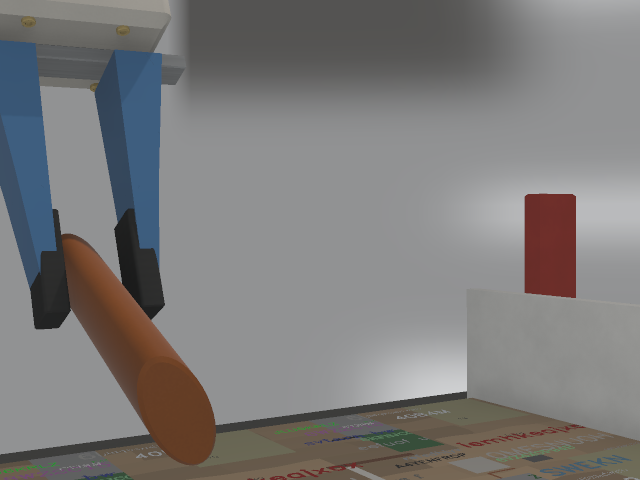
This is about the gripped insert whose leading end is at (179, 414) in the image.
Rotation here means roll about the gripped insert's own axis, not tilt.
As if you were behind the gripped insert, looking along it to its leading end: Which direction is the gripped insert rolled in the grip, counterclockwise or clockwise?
clockwise

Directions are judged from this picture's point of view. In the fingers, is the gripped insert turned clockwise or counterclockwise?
counterclockwise

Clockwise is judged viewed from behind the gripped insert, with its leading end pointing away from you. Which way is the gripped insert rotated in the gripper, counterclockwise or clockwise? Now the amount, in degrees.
clockwise, 29°

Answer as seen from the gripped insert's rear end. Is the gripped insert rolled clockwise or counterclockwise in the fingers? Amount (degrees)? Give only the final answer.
clockwise, 29°
